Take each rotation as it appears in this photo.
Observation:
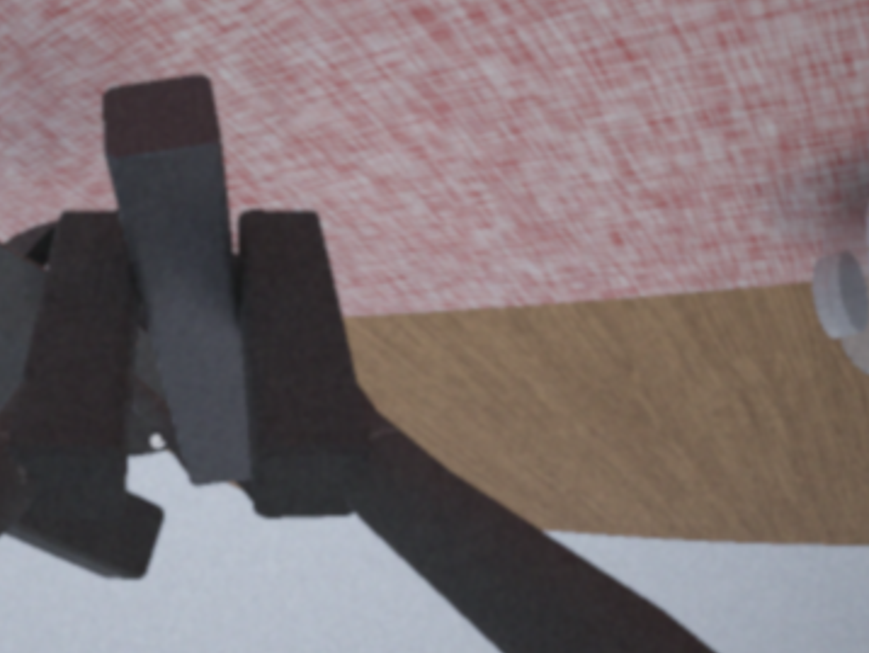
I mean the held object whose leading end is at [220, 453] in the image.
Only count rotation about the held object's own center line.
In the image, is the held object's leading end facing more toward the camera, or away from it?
Away
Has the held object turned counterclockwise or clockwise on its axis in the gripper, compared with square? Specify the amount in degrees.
6° counterclockwise
